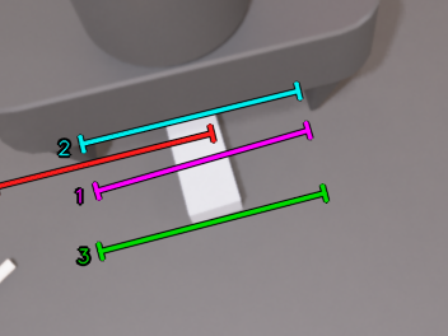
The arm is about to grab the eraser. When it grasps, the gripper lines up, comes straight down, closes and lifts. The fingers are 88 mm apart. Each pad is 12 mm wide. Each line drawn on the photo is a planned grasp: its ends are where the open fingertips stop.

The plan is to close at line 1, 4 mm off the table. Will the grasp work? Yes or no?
Yes
